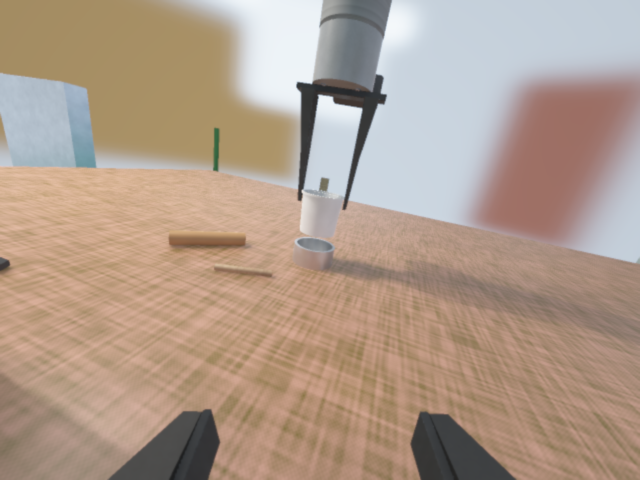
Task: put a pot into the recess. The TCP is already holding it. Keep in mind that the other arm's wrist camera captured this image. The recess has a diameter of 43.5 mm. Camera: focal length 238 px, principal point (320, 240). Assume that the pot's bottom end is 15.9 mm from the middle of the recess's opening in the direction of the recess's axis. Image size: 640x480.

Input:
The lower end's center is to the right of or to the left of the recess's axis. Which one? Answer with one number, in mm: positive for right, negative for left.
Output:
0.0
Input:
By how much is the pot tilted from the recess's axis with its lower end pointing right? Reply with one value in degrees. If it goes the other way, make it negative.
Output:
0
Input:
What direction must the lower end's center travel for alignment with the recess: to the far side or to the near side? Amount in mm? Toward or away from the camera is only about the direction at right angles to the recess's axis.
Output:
Unclear from this view: probably between 5.0 mm to the near side and 11.0 mm to the far side. A closer look or another angle would help.
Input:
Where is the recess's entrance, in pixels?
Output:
(314, 244)
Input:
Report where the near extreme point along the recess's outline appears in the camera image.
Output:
(313, 250)
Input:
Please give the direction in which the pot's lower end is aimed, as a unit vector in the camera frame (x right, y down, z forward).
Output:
[-0.17, 0.93, 0.32]
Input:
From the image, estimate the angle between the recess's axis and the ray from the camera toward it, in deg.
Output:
70°
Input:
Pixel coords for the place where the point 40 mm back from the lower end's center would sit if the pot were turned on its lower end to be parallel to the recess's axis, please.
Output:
(322, 198)
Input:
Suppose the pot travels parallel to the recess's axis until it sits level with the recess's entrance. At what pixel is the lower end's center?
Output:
(314, 244)
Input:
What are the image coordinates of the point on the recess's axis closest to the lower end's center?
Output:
(317, 231)
